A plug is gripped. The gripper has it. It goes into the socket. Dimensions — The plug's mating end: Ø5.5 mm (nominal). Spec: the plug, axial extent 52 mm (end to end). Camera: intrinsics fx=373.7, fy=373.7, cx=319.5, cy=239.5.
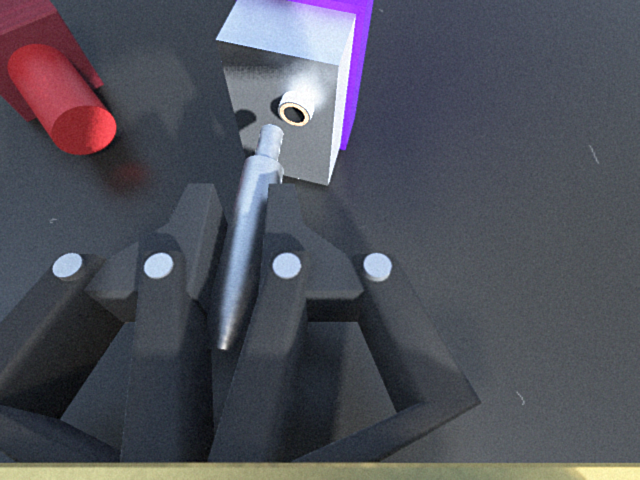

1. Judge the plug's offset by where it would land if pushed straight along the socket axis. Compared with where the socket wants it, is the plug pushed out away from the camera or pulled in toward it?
Pulled in
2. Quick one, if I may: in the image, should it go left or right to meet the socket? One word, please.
right
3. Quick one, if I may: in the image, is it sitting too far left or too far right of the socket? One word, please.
left
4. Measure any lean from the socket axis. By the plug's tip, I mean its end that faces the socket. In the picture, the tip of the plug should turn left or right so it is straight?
right
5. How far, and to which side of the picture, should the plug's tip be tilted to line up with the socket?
7° to the right
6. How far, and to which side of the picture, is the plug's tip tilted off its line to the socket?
7° to the left
